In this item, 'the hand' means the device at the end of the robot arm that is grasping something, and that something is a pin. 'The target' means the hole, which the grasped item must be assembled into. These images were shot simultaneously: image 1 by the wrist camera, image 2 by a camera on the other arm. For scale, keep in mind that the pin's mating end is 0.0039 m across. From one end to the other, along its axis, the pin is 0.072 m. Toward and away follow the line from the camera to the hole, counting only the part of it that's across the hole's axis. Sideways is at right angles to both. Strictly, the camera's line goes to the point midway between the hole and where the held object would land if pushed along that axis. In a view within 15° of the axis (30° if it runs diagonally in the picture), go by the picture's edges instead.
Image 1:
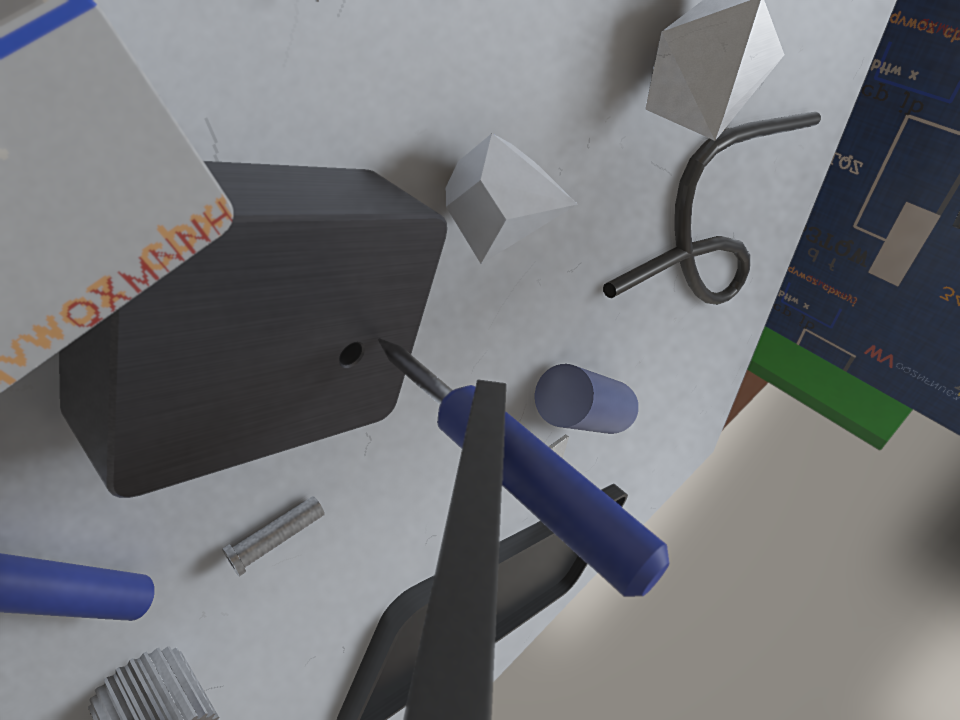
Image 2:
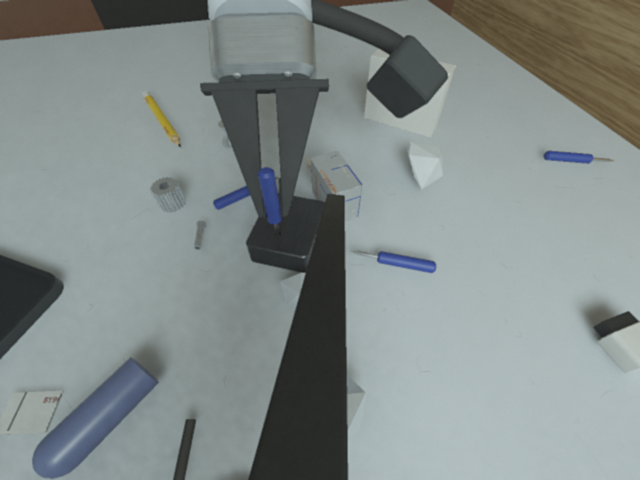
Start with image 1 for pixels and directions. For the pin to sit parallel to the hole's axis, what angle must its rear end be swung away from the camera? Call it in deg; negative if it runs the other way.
0
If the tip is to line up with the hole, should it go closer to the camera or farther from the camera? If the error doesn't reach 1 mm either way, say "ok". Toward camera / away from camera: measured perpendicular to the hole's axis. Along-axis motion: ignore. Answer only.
Closer
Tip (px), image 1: (379, 339)
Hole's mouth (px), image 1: (352, 355)
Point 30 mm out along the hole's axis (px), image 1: (446, 441)
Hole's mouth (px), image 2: (277, 233)
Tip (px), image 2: (278, 239)
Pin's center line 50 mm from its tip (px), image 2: (270, 195)
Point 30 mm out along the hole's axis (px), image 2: (273, 208)
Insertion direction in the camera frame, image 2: [0.00, 0.61, 0.79]
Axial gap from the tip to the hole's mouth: 0 mm
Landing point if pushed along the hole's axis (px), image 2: (278, 239)
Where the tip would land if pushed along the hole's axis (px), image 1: (378, 338)
